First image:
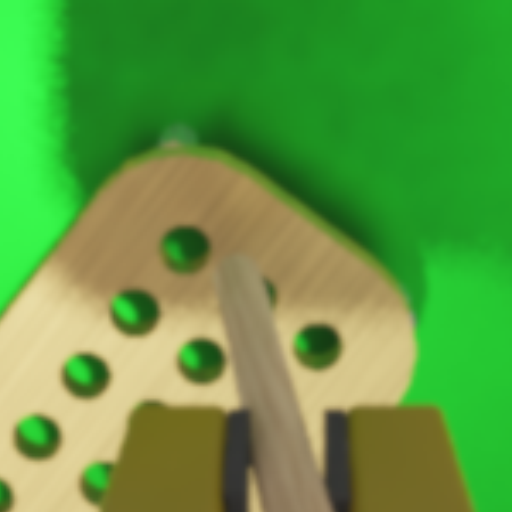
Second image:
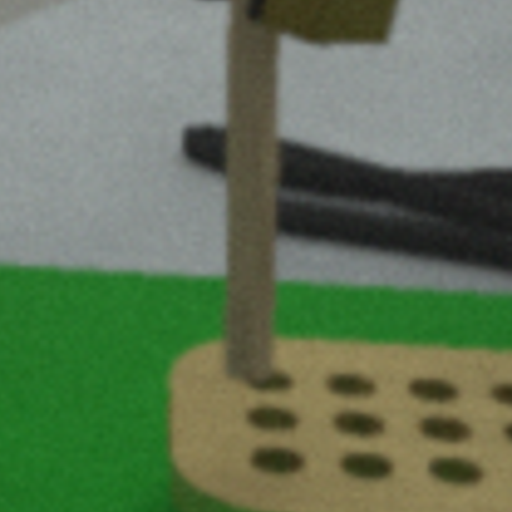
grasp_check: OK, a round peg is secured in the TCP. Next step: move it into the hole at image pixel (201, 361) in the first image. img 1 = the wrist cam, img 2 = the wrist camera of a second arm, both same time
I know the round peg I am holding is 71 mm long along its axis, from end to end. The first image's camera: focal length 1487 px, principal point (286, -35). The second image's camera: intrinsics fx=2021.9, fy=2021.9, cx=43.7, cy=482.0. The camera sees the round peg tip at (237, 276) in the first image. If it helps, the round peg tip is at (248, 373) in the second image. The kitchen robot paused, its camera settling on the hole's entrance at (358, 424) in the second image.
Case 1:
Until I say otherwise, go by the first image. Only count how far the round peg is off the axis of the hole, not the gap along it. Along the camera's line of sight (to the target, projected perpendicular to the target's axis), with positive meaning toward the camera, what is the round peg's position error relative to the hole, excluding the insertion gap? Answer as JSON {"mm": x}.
{"mm": 15.5}
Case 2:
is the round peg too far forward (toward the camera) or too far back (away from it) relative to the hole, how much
too far forward, 15.5 mm
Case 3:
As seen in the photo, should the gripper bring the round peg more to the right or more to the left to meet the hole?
It should bring it more to the left.
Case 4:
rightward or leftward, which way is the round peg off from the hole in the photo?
rightward
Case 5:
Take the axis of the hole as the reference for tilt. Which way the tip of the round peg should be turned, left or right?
It should be turned to the right.
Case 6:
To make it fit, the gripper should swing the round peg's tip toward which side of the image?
Right
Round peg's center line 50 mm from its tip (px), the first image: (284, 467)
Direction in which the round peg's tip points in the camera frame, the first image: [-0.12, -0.15, 0.98]
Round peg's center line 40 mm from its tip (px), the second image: (253, 48)
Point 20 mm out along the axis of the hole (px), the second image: (378, 279)
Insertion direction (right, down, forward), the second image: [-0.04, 0.87, 0.49]
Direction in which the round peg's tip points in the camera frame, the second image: [0.03, 0.91, 0.41]
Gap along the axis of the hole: 8.8 mm
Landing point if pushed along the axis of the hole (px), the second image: (242, 435)
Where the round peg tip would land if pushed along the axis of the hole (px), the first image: (239, 252)
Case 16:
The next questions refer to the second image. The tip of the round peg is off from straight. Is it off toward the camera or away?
toward
